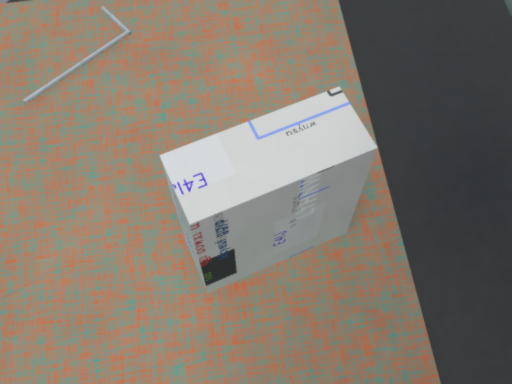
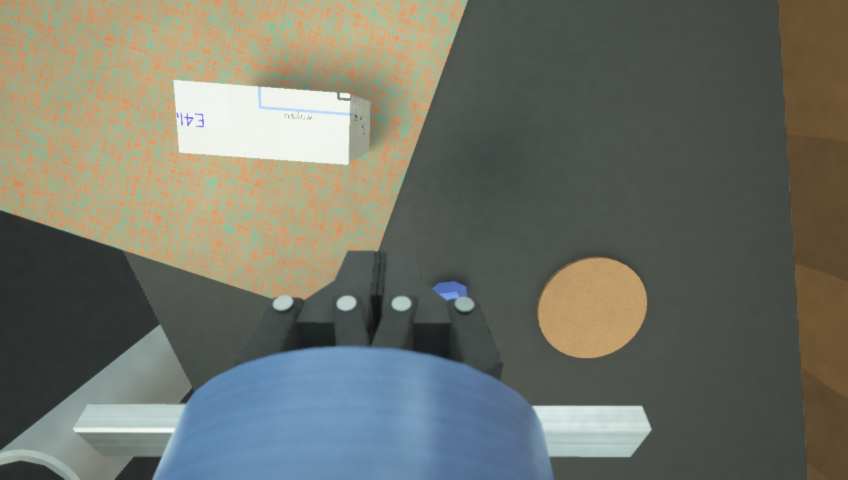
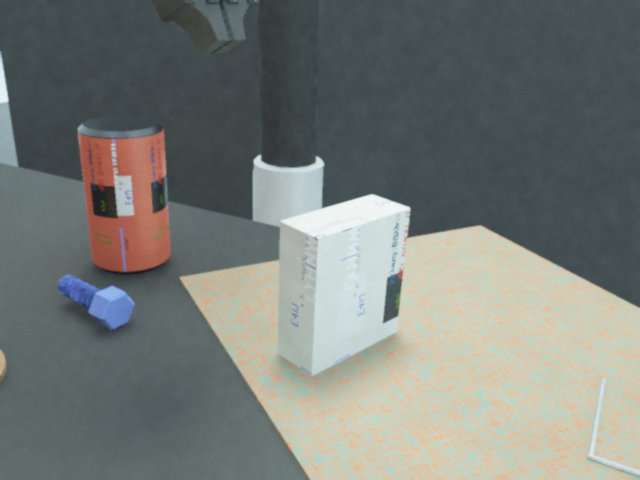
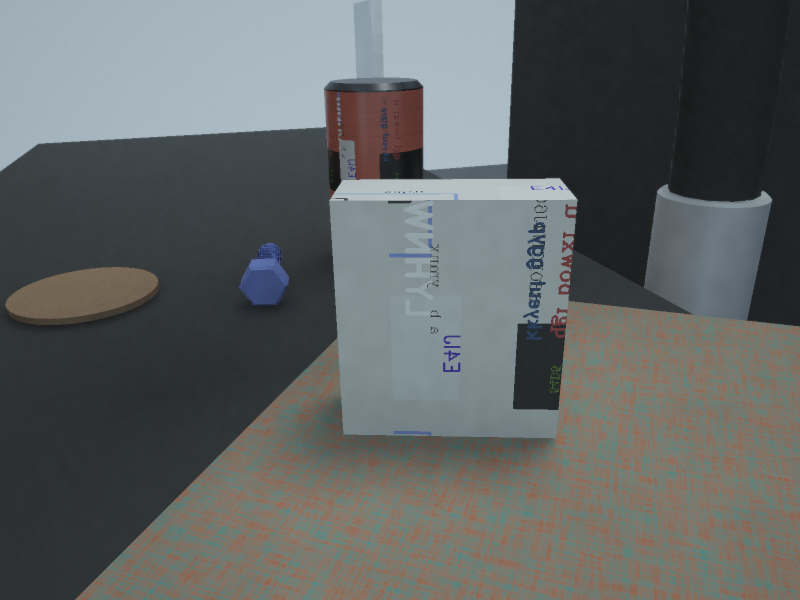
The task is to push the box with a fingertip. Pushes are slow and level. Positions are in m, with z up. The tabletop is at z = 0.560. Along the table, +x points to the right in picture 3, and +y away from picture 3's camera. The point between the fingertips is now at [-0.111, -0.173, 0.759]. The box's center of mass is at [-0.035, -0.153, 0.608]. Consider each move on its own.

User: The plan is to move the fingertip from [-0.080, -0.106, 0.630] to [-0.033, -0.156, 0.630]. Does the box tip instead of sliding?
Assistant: Yes

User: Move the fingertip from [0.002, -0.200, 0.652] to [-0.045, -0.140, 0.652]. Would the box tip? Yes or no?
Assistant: Yes

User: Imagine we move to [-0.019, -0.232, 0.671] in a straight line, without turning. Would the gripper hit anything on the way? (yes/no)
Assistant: no
